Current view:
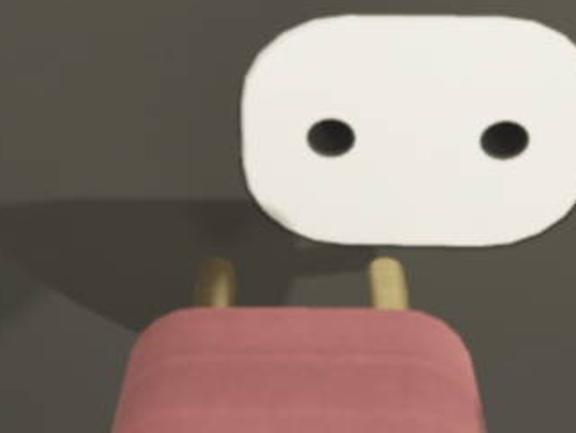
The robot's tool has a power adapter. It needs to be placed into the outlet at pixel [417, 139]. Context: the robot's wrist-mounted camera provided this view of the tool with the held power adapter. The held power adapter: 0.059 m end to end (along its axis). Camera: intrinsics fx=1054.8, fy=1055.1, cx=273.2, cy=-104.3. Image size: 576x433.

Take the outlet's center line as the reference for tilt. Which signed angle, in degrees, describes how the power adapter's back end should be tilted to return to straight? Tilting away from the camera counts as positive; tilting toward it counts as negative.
+11°

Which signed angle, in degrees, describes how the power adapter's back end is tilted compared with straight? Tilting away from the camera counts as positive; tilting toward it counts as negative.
-11°

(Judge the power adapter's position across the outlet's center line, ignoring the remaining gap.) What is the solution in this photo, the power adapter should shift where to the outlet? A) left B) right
B

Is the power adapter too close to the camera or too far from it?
Too far
